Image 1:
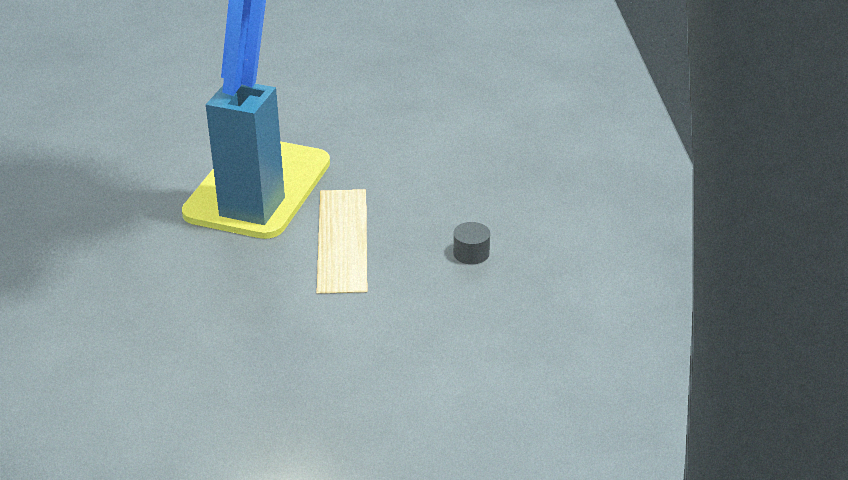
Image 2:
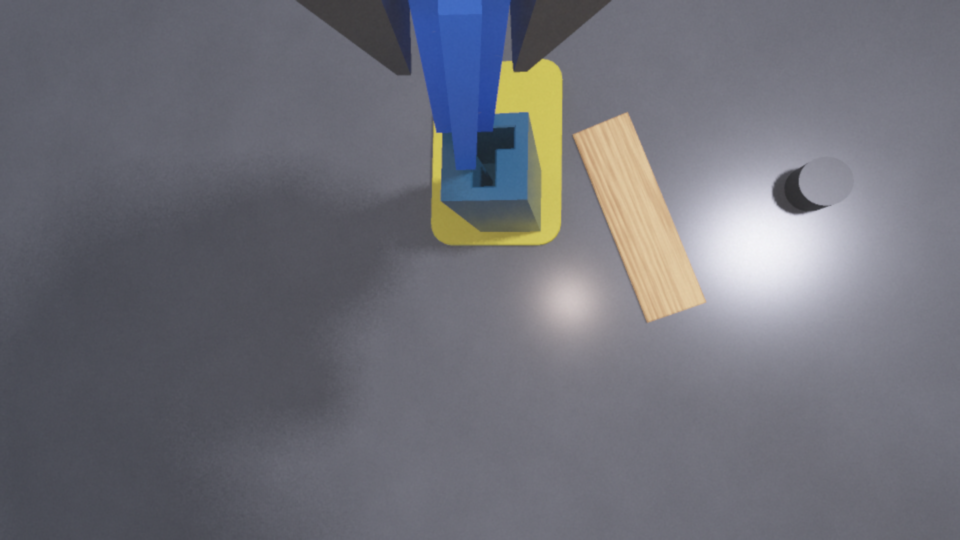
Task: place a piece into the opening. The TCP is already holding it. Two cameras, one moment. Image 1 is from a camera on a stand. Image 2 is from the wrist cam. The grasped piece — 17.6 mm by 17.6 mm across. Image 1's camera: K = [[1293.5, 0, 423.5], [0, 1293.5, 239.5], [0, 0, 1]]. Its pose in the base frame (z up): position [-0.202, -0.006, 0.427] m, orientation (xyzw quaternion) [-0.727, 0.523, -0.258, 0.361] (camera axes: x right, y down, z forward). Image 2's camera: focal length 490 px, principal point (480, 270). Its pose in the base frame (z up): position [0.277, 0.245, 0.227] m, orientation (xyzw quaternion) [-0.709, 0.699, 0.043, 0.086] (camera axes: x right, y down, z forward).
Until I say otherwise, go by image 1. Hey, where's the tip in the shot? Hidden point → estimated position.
(234, 85)
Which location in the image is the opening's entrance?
(241, 95)
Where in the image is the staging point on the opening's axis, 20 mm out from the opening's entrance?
(237, 62)
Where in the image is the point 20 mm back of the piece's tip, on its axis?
(237, 53)
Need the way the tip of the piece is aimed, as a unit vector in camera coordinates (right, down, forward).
[-0.18, 0.74, 0.65]
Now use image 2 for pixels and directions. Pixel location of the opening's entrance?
(484, 156)
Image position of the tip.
(464, 141)
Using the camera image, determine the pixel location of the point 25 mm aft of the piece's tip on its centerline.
(463, 111)
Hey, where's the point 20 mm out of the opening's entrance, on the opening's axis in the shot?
(471, 136)
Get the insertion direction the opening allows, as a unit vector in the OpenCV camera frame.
[0.18, 0.06, 0.98]
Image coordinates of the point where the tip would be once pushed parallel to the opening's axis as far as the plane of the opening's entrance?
(466, 144)
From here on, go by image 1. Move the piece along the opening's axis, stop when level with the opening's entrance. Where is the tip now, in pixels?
(234, 90)
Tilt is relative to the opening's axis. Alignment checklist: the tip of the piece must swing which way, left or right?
right
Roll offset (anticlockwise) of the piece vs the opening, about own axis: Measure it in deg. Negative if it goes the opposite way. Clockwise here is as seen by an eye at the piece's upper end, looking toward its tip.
3.2
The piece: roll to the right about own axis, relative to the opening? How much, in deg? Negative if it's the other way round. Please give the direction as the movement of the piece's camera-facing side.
3.2
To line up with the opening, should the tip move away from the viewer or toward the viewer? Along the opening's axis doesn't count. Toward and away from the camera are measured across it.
Toward
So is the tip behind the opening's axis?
Yes
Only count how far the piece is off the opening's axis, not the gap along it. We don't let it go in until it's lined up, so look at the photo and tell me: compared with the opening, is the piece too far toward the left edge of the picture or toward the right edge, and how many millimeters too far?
Toward the left edge, 3.0 mm
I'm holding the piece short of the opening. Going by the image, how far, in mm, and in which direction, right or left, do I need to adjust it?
3.0 mm, right
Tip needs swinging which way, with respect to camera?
Toward the camera.
